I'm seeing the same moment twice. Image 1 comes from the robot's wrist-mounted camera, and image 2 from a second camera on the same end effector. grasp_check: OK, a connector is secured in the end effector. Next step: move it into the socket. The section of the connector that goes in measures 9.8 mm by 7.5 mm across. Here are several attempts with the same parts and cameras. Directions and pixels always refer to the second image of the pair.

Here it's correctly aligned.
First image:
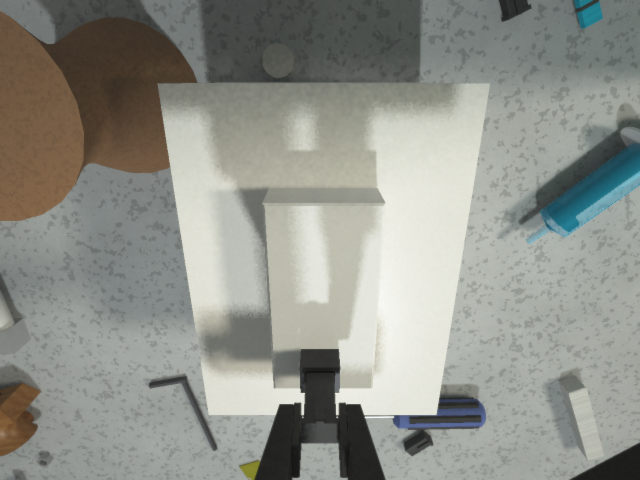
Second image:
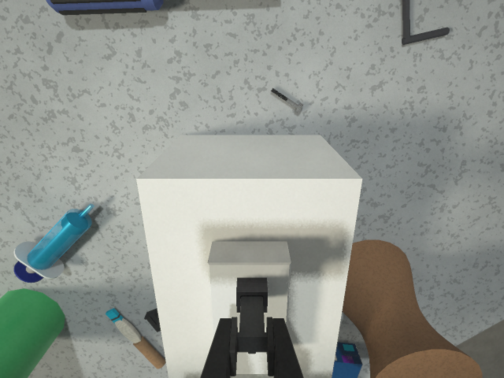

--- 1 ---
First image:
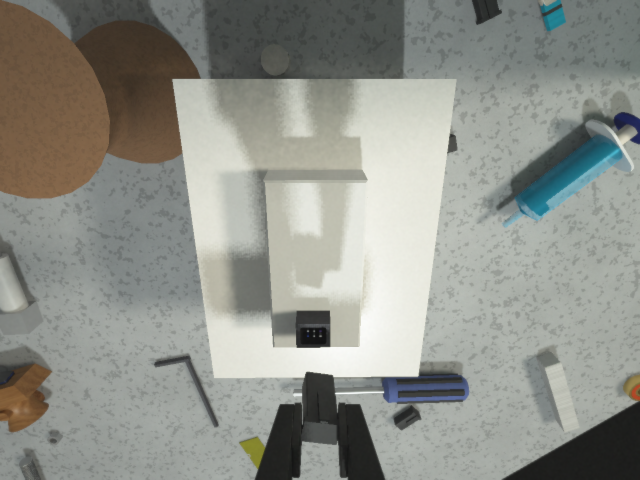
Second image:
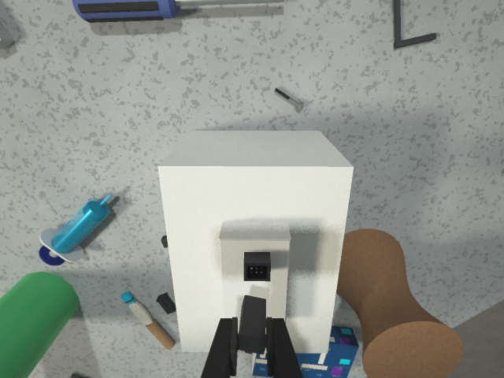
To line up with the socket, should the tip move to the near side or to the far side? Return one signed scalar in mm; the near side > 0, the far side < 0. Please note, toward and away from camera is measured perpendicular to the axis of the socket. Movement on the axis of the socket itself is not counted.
-1.6

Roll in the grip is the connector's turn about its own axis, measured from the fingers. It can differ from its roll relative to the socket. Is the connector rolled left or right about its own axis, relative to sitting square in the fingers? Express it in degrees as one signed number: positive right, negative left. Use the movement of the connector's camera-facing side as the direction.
12.2

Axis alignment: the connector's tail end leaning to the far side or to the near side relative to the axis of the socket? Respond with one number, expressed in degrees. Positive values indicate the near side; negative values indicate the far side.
-0.1

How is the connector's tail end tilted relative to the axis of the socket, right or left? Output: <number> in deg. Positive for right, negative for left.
-2.2

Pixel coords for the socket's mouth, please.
[257, 272]

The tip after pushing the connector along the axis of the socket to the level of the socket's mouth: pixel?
[254, 269]

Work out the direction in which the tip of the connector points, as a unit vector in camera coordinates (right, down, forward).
[0.05, -0.39, 0.92]

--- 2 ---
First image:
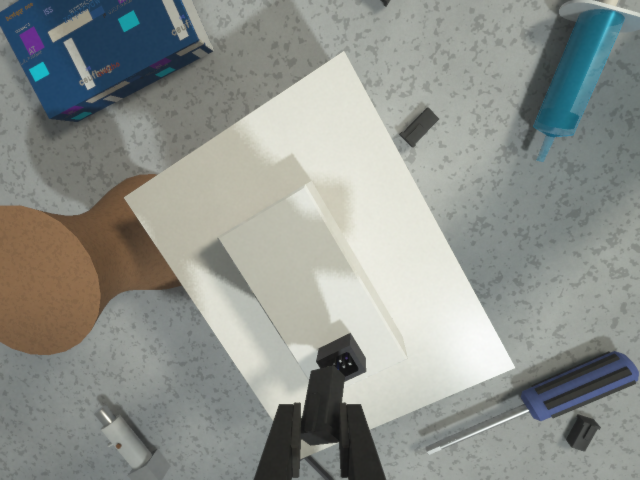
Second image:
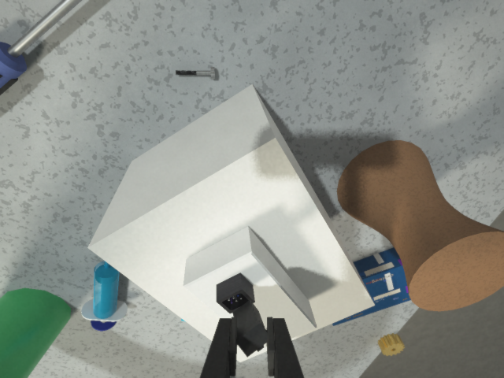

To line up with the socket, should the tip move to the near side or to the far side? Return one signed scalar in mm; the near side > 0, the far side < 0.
0.7

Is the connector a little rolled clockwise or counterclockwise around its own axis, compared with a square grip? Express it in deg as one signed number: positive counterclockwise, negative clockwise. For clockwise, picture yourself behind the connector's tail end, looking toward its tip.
34.6

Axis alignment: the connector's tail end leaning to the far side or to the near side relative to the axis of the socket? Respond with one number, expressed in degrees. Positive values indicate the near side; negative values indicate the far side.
27.6

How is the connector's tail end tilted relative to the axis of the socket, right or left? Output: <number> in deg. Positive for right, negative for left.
4.5

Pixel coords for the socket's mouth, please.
[235, 302]

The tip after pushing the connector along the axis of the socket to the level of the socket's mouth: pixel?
[244, 302]

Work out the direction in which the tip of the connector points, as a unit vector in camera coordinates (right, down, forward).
[-0.16, -0.08, 0.98]
